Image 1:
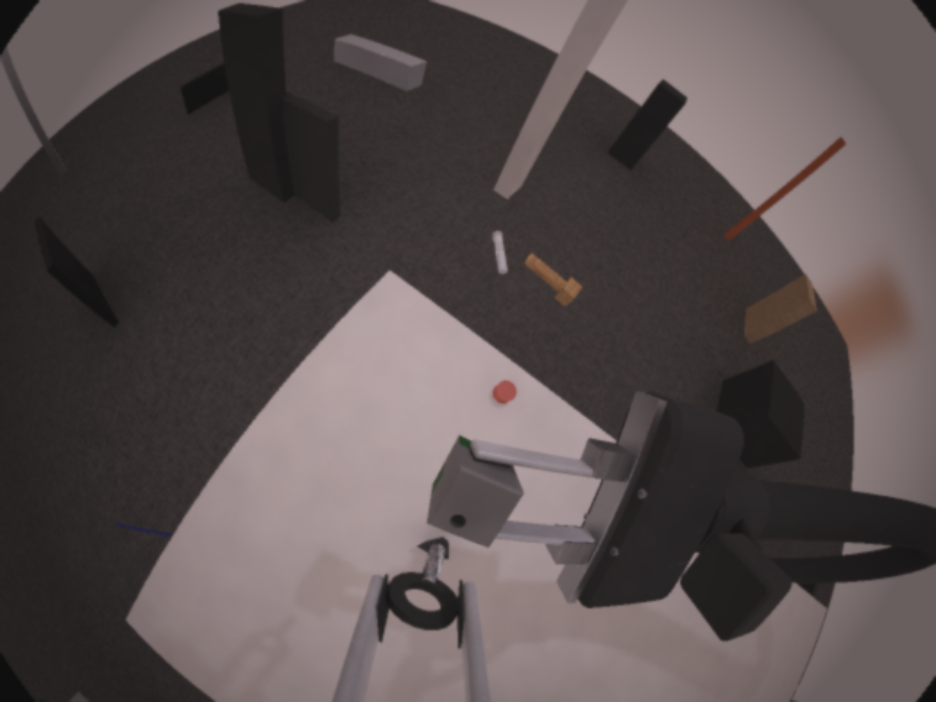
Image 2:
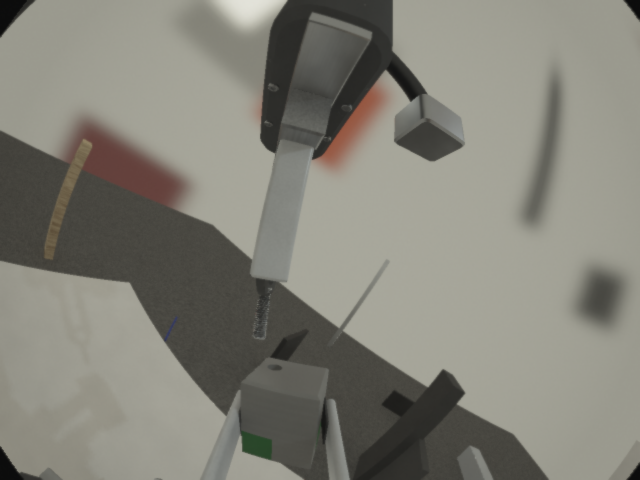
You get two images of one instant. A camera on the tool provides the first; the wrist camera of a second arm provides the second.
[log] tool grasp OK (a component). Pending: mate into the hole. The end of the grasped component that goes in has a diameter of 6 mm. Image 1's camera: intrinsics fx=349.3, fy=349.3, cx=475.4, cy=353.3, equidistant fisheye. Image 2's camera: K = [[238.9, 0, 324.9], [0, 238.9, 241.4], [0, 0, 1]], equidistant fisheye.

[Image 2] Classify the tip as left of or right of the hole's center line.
left

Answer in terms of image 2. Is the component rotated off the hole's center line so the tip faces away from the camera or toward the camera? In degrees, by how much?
toward, 6 degrees

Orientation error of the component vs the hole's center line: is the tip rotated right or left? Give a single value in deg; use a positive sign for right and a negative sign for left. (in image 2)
-3

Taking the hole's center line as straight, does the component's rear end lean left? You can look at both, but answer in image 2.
no

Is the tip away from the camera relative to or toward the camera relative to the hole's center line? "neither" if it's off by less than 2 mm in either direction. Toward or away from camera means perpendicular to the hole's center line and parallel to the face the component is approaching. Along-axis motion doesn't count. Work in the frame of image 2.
away
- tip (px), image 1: [437, 550]
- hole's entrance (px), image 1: [458, 521]
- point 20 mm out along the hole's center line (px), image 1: [458, 550]
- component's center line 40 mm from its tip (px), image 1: [416, 620]
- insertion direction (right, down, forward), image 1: [-0.05, -0.07, 1.00]
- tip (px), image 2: [258, 337]
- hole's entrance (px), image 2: [274, 367]
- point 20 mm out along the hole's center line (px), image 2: [278, 323]
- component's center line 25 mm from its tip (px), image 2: [266, 282]
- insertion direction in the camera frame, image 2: [-0.11, 0.99, -0.10]
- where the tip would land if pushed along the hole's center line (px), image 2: [257, 359]
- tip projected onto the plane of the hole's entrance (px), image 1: [438, 535]

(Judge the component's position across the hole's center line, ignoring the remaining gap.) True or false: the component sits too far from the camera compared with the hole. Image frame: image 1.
True

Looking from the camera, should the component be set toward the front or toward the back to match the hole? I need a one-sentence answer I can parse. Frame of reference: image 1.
It should be set toward the front.
